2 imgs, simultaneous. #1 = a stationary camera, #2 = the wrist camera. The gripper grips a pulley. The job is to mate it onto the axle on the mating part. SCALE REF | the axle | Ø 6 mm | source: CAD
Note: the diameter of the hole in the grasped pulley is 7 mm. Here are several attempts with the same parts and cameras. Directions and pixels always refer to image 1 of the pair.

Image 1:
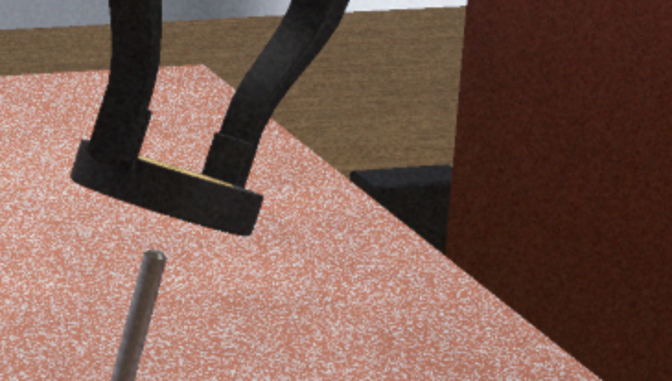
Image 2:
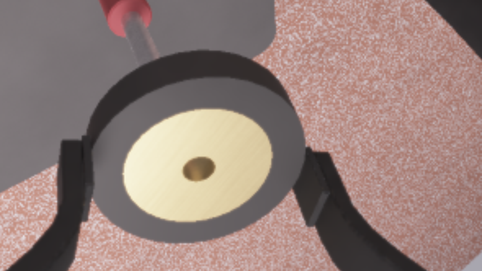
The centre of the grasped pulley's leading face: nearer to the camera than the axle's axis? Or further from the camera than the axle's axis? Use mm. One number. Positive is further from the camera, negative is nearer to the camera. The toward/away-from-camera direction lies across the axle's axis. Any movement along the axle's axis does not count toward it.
-2

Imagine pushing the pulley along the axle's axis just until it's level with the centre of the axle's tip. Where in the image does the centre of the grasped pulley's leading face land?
x=148, y=250

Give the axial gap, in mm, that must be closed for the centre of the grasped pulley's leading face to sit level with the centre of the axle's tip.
11 mm

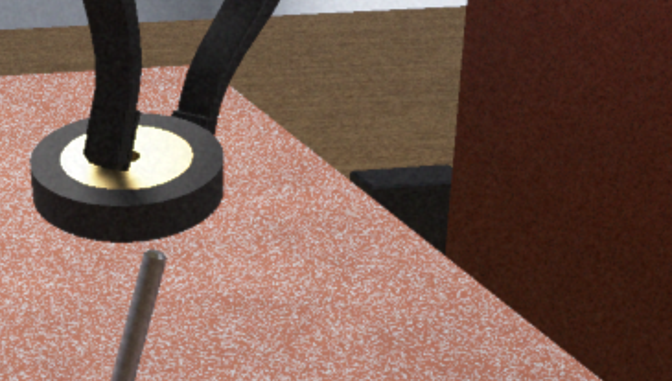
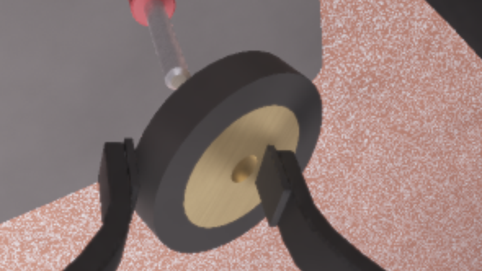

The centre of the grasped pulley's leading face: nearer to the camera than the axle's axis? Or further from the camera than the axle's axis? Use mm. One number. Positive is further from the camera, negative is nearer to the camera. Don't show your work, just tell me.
-2

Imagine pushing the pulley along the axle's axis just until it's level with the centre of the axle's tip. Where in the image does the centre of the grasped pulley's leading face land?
x=115, y=242

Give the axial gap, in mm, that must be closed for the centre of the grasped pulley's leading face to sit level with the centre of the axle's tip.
12 mm

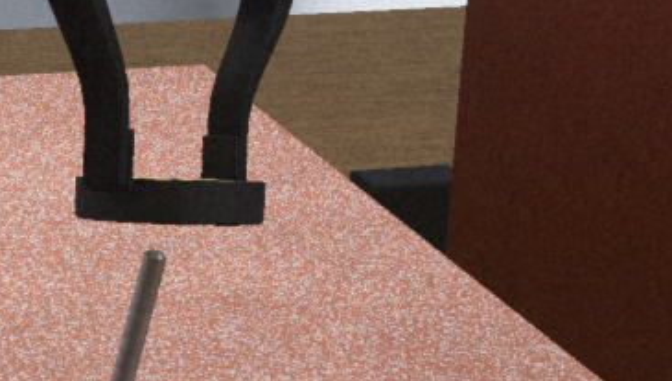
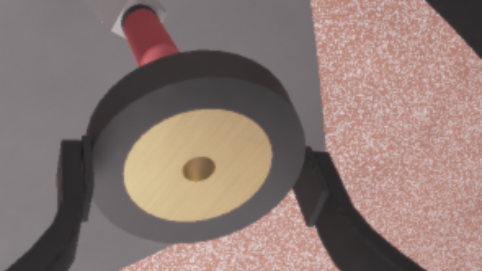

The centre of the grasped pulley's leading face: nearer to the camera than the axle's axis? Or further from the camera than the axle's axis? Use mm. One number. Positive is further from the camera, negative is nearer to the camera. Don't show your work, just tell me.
+2

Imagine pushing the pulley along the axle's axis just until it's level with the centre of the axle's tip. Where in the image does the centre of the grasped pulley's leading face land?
x=160, y=251

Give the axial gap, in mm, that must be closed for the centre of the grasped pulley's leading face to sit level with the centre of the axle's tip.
8 mm

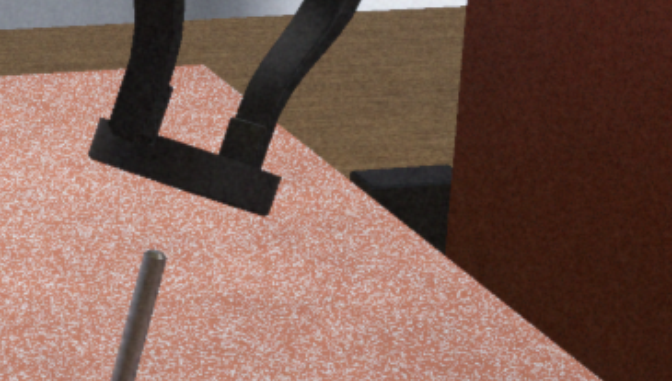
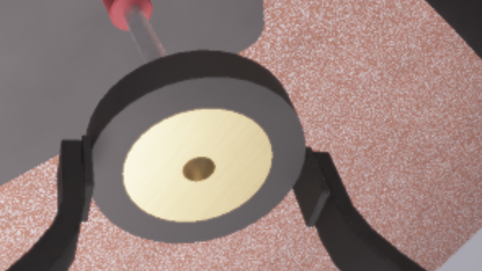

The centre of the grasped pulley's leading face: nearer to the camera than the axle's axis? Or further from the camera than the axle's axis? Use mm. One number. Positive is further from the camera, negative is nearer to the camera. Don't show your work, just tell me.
+1

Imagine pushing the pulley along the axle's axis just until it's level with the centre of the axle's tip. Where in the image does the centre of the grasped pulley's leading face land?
x=159, y=251

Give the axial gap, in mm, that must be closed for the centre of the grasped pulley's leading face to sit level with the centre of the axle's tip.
16 mm
